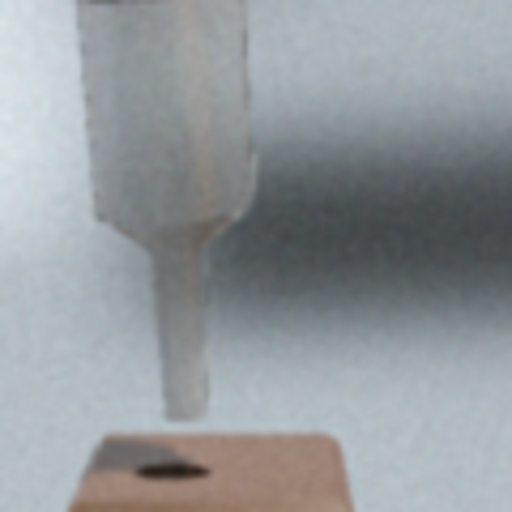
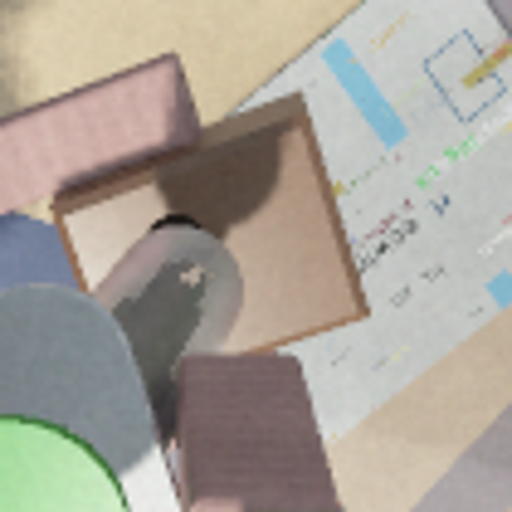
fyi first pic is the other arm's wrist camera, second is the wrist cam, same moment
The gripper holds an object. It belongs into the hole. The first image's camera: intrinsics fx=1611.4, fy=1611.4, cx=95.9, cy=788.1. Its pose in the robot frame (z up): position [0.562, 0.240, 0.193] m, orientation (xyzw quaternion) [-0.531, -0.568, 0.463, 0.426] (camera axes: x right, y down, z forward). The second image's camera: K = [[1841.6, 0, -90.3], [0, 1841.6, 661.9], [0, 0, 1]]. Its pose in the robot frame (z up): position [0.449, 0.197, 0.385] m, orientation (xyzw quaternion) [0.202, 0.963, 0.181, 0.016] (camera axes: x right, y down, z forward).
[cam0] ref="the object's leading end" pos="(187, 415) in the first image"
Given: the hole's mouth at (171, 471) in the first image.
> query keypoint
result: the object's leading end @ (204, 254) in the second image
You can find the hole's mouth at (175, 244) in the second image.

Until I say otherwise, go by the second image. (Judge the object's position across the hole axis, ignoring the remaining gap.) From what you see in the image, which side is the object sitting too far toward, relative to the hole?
The right
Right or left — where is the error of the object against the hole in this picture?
Right
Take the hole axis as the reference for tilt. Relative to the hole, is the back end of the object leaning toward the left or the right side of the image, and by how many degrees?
Toward the left side, 8.3 degrees
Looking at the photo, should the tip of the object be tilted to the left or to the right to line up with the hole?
To the left.
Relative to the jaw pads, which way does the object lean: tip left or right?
Right
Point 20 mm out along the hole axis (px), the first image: (171, 215)
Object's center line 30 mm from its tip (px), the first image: (161, 18)
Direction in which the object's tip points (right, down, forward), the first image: [0.09, 0.85, 0.51]
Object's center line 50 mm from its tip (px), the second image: (110, 391)
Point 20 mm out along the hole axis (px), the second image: (171, 291)
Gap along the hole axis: 0.41 cm
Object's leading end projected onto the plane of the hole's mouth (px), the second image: (204, 245)
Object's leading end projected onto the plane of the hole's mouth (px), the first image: (187, 464)
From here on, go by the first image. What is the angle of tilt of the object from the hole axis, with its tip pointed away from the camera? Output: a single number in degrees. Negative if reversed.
7.5
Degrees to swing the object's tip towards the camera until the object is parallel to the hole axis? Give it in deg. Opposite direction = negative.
7.5
